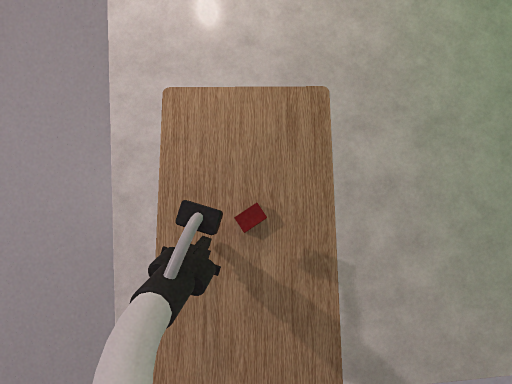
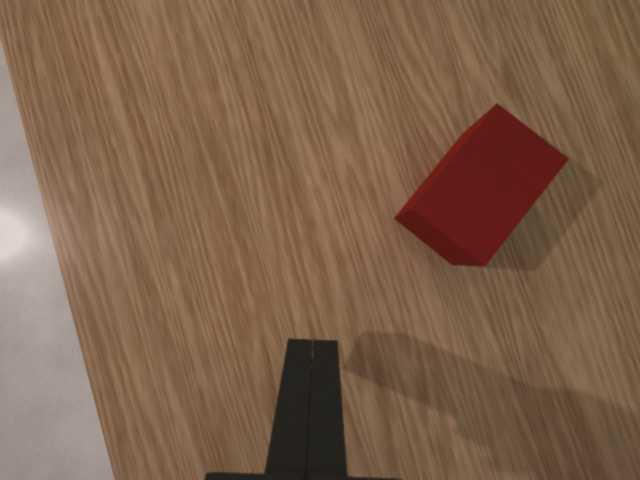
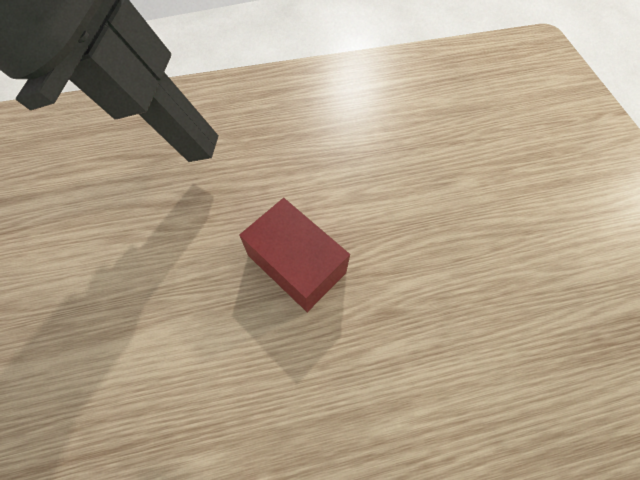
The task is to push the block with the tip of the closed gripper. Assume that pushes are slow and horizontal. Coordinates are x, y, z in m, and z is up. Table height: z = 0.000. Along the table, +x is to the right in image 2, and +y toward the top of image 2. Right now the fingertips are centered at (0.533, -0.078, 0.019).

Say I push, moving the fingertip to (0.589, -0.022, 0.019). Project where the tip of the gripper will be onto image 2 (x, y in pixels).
(468, 199)

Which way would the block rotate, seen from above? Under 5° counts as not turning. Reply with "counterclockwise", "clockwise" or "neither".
neither
